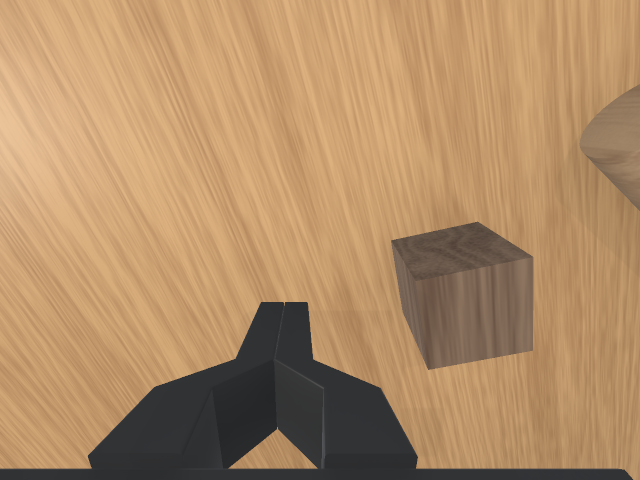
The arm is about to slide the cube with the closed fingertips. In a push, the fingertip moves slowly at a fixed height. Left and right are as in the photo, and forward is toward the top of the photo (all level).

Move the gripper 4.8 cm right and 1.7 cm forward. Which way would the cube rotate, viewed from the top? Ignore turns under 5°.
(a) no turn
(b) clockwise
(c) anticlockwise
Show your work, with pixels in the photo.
The push goes from (285, 333) to (437, 287).
In the photo, it goes mostly right.
The center of mass is at (454, 290). Projected to the push's height, it's at (461, 298).
The push's line passes above the center of mass.
Pushing right, above the center of mass, turns it clockwise.
Answer: b

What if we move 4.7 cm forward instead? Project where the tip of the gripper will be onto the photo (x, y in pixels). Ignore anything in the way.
(278, 191)

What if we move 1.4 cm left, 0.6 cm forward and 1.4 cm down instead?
(250, 296)

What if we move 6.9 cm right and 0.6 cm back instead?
(490, 347)

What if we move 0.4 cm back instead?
(285, 344)

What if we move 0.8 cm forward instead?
(284, 312)
